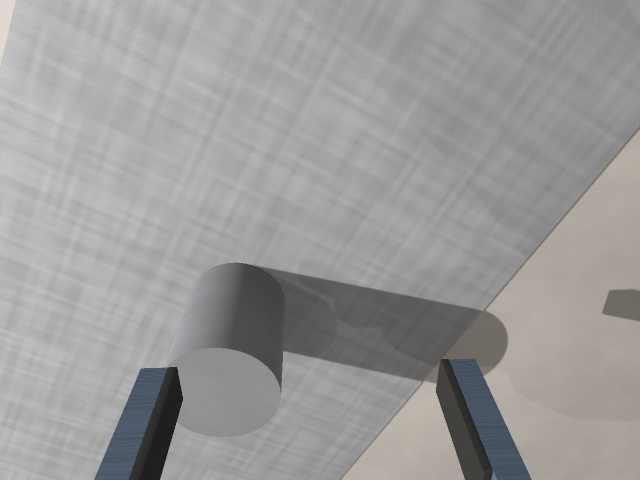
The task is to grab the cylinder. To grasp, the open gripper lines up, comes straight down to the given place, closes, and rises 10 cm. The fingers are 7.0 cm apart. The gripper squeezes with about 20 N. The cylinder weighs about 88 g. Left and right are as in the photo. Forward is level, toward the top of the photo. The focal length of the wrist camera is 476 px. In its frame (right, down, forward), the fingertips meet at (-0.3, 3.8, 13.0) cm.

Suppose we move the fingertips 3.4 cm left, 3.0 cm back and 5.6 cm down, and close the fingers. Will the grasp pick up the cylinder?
Yes.

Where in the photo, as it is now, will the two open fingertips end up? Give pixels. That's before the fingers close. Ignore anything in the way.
(137, 337) and (311, 332)
